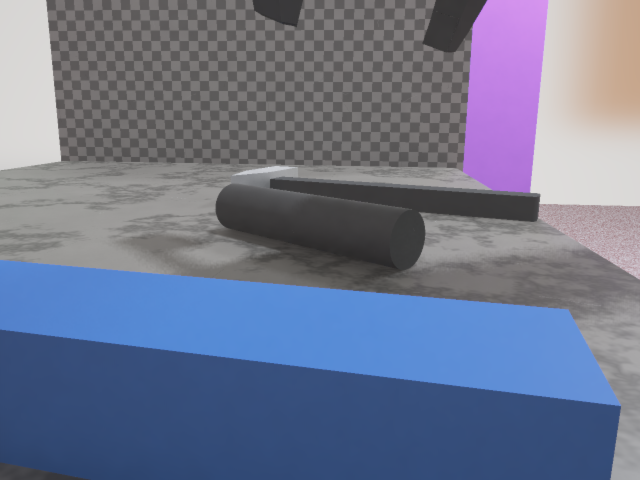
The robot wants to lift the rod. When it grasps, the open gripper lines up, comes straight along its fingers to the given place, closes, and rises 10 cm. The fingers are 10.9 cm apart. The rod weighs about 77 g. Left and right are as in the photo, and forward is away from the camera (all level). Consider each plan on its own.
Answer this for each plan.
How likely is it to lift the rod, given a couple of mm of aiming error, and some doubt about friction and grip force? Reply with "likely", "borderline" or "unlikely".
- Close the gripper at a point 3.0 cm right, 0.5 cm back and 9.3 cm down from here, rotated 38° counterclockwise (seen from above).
unlikely
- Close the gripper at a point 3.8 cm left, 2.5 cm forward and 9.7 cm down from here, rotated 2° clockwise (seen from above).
likely
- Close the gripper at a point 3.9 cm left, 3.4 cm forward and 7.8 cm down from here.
unlikely
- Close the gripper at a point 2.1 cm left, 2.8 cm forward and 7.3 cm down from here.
unlikely
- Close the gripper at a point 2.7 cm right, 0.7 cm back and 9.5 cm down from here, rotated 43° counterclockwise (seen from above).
unlikely
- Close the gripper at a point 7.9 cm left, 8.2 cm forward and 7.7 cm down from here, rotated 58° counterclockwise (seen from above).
unlikely
